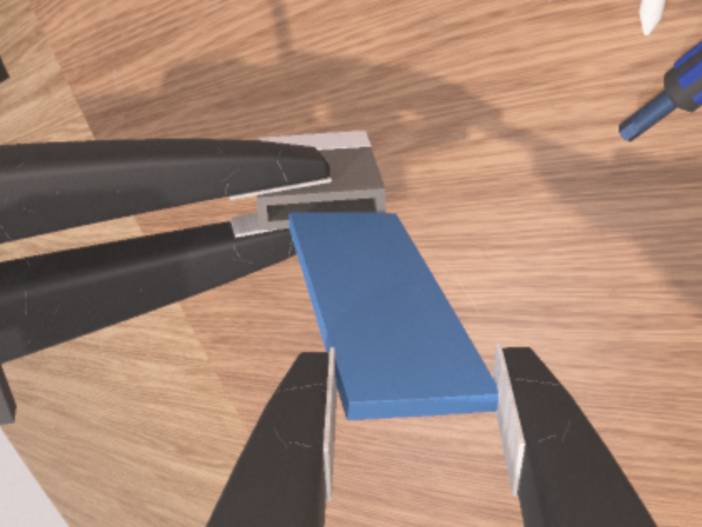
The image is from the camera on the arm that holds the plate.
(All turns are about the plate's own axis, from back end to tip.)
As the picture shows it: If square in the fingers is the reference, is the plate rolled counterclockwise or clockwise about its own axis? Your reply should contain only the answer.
Clockwise

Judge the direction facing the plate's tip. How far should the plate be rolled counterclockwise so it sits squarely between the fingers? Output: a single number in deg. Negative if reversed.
-7

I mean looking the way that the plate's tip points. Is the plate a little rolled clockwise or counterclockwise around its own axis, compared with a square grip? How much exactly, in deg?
Clockwise, 7 degrees

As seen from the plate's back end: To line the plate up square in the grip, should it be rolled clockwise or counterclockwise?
Counterclockwise
